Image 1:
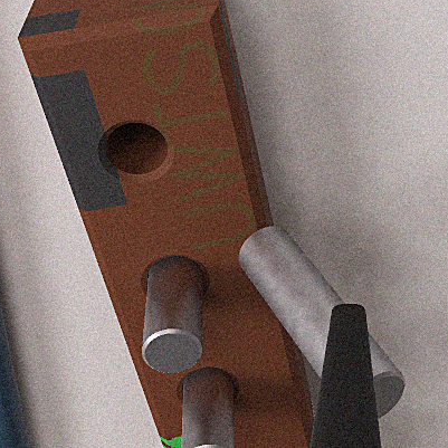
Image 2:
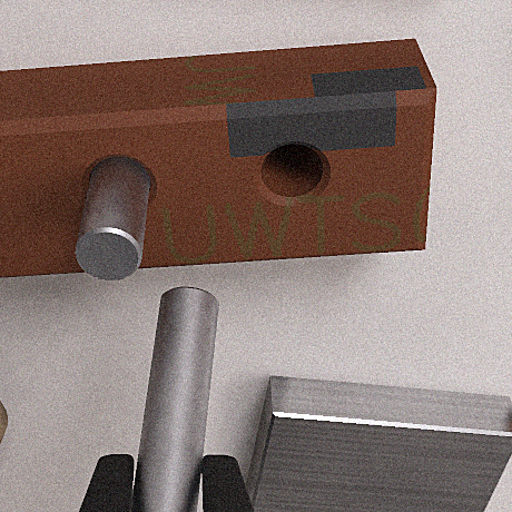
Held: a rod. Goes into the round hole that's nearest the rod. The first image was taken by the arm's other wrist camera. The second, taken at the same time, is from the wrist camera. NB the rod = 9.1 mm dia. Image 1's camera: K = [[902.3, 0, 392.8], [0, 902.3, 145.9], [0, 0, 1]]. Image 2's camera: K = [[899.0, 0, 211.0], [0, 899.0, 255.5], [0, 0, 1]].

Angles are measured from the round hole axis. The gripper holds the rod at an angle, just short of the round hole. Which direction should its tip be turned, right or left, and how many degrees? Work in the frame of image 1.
Right, 23 degrees
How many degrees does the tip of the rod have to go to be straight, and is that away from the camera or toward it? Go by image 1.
3°, away from the camera
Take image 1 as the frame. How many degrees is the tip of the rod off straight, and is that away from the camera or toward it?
3°, toward the camera
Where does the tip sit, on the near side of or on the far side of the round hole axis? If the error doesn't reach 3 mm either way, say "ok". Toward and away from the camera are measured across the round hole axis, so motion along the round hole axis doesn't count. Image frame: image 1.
Far side
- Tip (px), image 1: [263, 248]
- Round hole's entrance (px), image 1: [136, 152]
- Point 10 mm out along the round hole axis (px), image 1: [131, 187]
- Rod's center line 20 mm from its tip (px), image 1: [324, 328]
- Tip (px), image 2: [190, 299]
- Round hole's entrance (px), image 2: [292, 174]
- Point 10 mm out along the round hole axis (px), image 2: [297, 212]
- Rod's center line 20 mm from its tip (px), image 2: [174, 422]
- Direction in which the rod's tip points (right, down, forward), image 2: [0.10, -0.86, 0.50]
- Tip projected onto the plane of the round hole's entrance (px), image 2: [191, 268]
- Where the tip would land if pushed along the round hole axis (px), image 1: [261, 219]
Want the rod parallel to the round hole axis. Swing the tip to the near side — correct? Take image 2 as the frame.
No
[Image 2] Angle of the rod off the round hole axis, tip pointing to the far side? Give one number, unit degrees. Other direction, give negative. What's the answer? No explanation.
-22
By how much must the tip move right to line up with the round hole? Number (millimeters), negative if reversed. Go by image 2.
16
